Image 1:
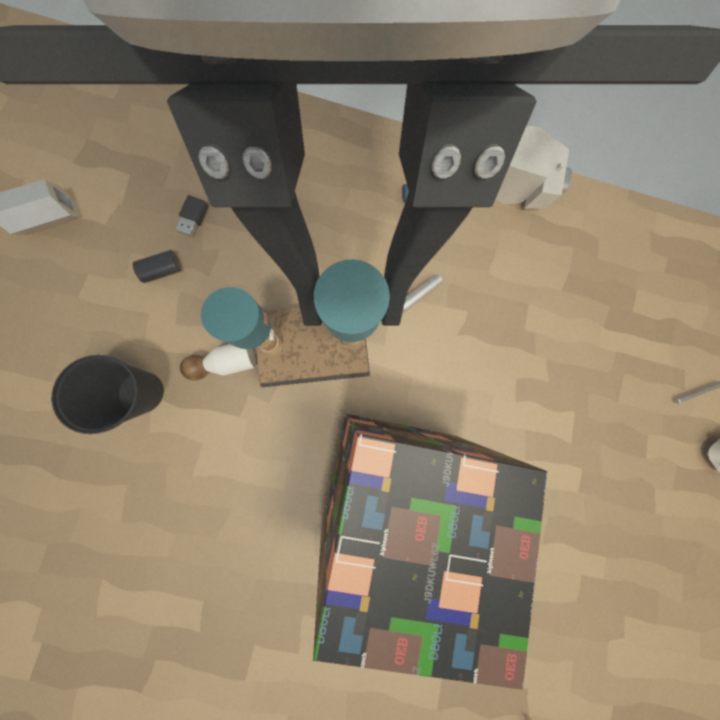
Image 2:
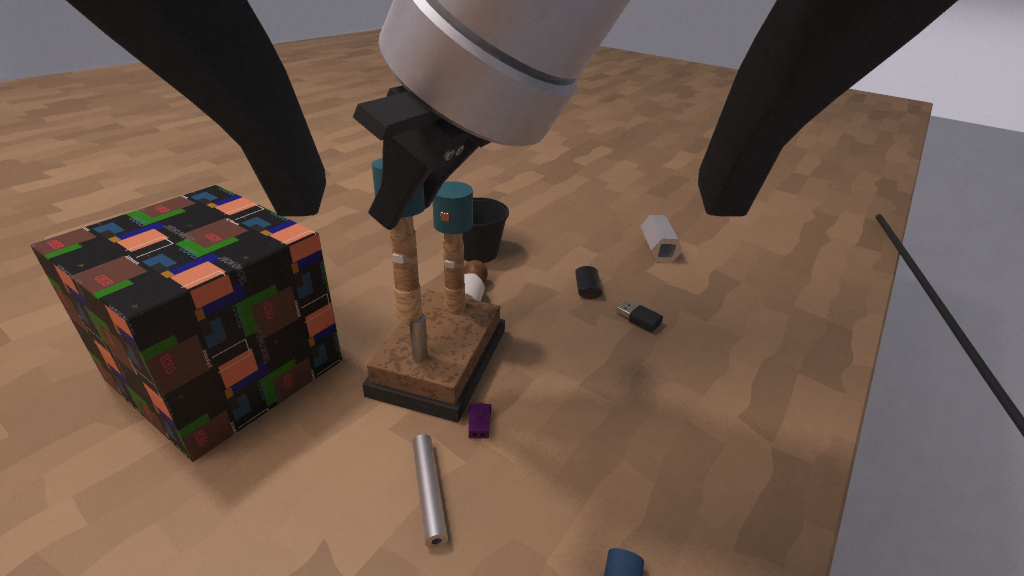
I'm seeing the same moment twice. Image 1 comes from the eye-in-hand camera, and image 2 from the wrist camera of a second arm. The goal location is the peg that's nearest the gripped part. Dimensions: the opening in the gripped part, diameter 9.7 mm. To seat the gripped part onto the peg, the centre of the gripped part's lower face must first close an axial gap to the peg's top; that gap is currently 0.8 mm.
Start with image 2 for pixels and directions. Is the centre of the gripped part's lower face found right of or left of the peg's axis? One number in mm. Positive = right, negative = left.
-4.0
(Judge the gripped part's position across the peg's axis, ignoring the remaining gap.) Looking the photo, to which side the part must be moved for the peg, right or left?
Right
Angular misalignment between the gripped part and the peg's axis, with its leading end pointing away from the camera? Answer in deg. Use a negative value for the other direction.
-5.9
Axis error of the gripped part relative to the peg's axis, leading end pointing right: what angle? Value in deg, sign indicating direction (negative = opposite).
-0.1
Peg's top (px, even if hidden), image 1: (348, 330)
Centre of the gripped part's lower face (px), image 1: (351, 335)
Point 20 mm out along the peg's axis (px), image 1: (350, 322)
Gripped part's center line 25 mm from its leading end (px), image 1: (351, 328)
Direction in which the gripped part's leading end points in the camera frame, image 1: [0.00, 0.04, 1.00]
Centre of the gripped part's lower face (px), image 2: (409, 315)
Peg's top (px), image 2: (417, 315)
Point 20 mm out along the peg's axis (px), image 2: (414, 285)
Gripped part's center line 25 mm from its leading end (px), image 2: (406, 274)
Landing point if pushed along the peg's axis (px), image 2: (409, 316)
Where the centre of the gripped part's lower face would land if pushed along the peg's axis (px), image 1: (351, 335)
